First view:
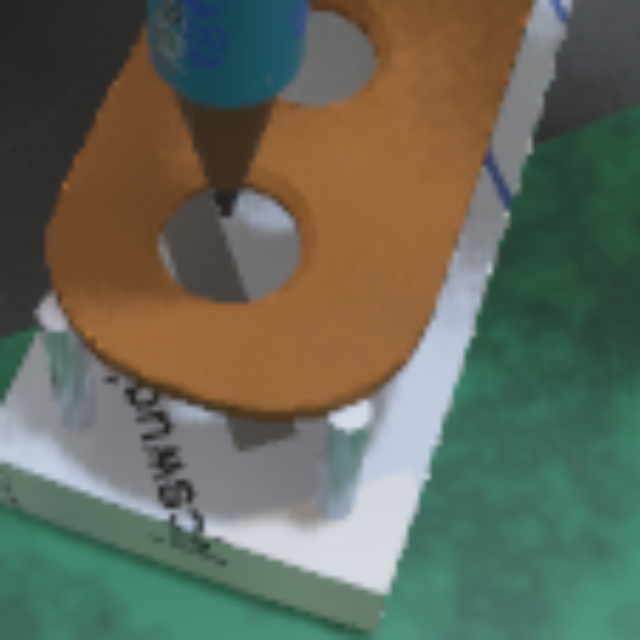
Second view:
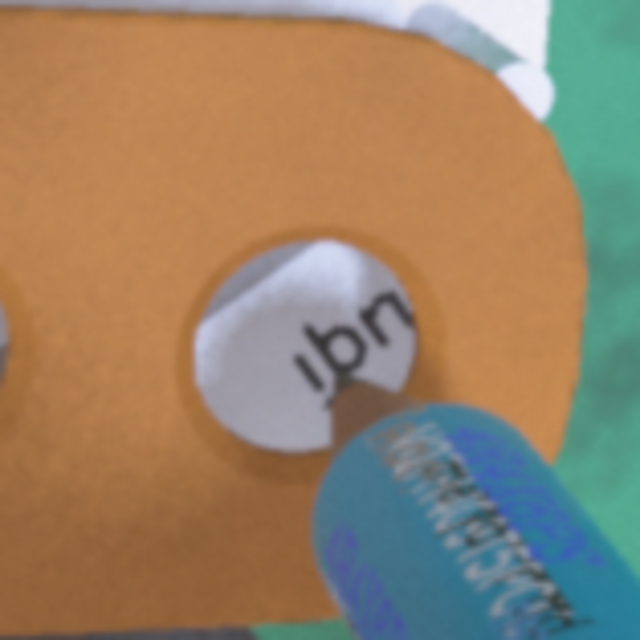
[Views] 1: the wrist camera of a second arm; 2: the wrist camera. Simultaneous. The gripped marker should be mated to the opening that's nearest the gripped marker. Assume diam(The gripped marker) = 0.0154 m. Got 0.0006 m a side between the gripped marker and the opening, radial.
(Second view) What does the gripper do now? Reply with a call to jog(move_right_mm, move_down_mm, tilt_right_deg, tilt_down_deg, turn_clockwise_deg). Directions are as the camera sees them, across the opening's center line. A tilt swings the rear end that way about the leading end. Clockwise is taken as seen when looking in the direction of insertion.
jog(-0.9, -0.4, 1, 0, 0)
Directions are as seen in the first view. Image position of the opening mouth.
(230, 233)
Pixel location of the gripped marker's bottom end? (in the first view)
(225, 211)
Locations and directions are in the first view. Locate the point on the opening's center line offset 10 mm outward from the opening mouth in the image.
(231, 186)
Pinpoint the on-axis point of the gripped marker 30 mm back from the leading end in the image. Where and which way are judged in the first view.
(227, 42)
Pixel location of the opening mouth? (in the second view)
(313, 356)
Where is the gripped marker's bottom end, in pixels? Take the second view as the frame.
(343, 382)
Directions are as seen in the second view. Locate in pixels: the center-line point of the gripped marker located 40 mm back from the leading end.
(470, 575)
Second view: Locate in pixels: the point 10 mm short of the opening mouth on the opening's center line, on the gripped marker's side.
(341, 395)
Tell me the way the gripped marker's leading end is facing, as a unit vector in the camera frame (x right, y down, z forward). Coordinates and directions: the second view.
[-0.39, -0.21, 0.90]
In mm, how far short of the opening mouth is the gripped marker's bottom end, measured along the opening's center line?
6.0 mm
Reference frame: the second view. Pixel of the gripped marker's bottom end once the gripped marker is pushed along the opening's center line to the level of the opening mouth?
(326, 359)
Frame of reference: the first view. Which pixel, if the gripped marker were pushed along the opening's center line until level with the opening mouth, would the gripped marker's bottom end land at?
(225, 239)
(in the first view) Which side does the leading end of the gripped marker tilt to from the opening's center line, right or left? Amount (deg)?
0 degrees
